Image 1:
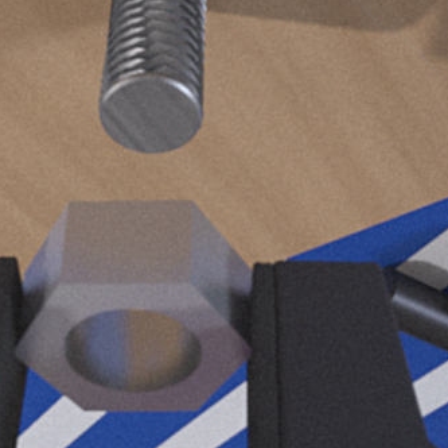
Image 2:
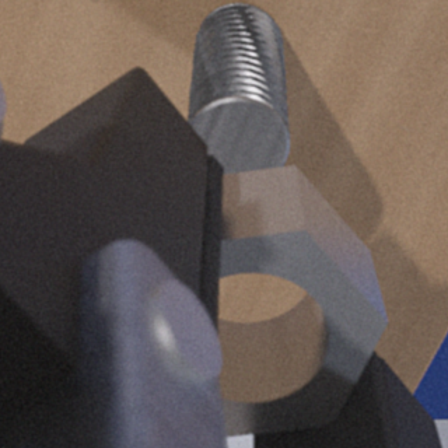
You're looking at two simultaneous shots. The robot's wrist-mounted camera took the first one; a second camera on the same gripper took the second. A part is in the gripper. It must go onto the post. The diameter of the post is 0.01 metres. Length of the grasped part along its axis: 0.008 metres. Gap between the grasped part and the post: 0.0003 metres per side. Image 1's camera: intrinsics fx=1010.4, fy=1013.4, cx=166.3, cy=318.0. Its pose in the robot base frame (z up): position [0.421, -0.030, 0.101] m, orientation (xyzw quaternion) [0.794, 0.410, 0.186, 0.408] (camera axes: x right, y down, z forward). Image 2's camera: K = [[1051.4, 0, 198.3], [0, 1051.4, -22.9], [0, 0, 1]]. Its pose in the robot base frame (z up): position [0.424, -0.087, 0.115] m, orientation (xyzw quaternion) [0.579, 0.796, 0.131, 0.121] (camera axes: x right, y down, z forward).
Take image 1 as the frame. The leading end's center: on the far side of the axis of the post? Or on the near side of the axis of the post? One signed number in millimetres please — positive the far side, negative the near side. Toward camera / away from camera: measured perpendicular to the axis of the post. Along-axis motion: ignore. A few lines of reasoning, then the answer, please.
Image 1: leading end at [137, 268], post at [150, 118]
Image 2: leading end at [246, 264], post at [237, 145]
Let g be the gap along the axis, d the offset away from image 1's camera, and s the offset to the right in image 1
s ≈ -0.1 mm
In image 1 it looks 12.0 mm out along the axis: 0.67 g + 0.74 d = 12.0
In image 2 it looks 0.8 mm across the axis (right is positive): -0.85 d + 0.53 s = 0.8
Solving: g = 19.0 mm, d = -1.0 mm
Answer: -1.0
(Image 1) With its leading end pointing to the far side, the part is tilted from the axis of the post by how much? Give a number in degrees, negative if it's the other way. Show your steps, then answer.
If it were straight, the part would be seen about 51° from end-on
It's seen about 49° from end-on
Its tail end leans 51 - 49 = 2° to the near side, so its leading end points to the far side
Answer: 2
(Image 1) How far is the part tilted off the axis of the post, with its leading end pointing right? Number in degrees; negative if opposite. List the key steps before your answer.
Leading end at [137, 268]
10 mm back along its center line: [131, 368]
If it were straight, that would be at [130, 371]
The difference has a component of 1.4 px right
At about 13.31 px/mm, that's 1.4 / 13.31 = 0.1 mm
Its tail end leans asin(0.1 / 10) = 1° that way, so its leading end points left
Answer: -1
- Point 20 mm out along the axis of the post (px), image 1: [138, 286]
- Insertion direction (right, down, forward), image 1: [0.04, -0.80, 0.60]
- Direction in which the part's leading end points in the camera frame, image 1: [0.03, -0.78, 0.62]
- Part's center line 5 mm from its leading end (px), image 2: [249, 306]
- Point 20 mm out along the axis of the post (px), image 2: [235, 279]
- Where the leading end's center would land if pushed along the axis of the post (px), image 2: [246, 139]
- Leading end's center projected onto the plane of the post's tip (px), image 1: [149, 110]
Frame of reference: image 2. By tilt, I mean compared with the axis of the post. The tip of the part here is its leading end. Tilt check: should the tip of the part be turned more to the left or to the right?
right
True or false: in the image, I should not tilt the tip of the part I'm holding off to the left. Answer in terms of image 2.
True
